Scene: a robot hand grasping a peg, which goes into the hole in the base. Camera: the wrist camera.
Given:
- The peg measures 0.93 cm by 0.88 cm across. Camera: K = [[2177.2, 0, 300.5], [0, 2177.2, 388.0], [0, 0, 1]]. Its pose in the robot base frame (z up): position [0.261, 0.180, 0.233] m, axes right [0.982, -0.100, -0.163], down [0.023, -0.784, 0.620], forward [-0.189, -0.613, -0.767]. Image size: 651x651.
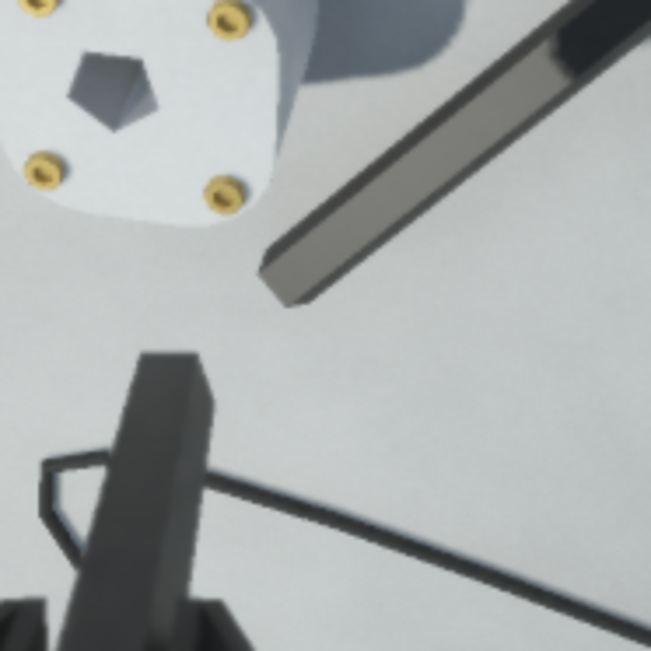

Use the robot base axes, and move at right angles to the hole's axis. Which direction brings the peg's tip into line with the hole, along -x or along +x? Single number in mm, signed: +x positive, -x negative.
-12.5
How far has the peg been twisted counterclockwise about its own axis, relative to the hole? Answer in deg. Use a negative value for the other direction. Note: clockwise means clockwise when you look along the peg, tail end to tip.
4.6
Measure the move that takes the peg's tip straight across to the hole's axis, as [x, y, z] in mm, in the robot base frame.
[-12.5, 13.1, 0.0]
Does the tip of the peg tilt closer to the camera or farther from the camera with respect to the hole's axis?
farther
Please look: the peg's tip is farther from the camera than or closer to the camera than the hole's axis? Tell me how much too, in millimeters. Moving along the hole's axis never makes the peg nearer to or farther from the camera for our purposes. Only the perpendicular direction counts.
6.4 mm farther
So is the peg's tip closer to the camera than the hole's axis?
no
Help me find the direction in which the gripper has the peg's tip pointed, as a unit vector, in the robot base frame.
[-0.19, -0.38, -0.91]
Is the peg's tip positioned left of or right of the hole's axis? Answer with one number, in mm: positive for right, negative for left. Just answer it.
16.9
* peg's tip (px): [169, 388]
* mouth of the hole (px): [112, 90]
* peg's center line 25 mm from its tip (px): [153, 464]
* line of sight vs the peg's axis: 16.1°
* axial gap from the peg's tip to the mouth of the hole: 36.4 mm
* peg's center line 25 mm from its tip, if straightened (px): [112, 557]
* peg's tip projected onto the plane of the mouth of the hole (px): [236, 189]
